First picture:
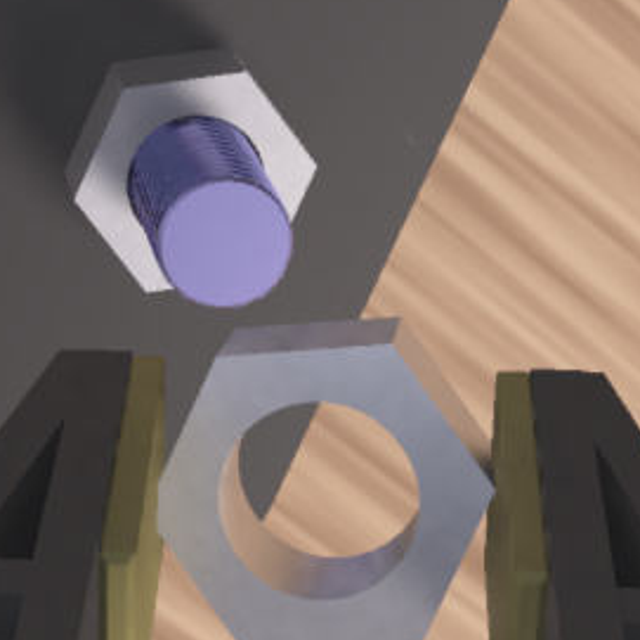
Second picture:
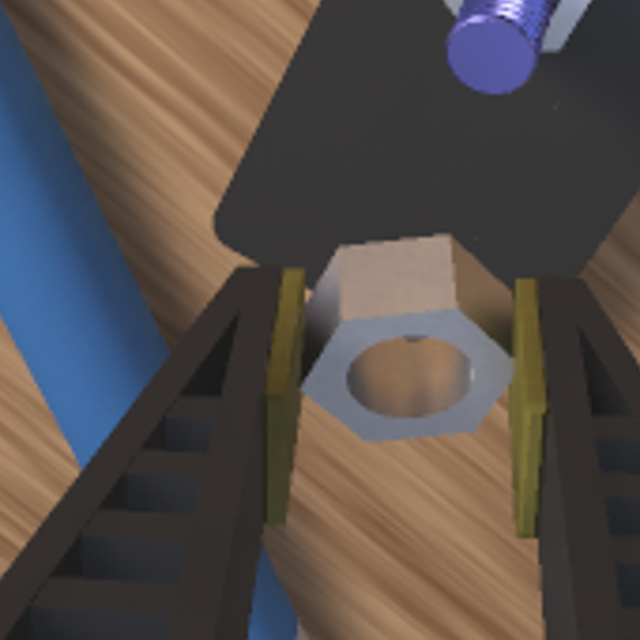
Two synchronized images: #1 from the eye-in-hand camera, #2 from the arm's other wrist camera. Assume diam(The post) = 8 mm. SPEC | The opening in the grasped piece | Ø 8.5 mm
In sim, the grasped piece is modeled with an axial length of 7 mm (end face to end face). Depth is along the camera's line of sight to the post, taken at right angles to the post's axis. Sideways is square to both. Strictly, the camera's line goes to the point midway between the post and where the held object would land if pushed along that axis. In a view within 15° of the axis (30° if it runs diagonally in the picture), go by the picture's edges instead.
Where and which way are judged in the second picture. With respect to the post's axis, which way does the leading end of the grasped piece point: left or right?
Left

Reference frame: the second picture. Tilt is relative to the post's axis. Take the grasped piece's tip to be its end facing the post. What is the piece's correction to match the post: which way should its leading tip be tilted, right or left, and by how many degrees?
Right, 17 degrees

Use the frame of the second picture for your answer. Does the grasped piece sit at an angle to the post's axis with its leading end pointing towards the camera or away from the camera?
Towards

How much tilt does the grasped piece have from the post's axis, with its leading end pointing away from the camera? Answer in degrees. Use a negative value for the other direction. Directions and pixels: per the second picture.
-5
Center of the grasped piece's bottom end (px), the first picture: (332, 464)
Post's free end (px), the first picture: (225, 244)
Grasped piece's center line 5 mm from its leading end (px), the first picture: (322, 491)
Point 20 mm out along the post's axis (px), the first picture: (285, 366)
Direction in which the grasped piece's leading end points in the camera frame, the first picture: [0.14, -0.10, 0.98]
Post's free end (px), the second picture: (490, 57)
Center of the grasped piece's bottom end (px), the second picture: (404, 301)
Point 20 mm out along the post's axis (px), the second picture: (442, 191)
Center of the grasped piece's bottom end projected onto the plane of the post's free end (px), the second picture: (490, 59)
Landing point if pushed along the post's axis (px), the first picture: (224, 240)

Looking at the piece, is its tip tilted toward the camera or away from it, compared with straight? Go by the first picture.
away
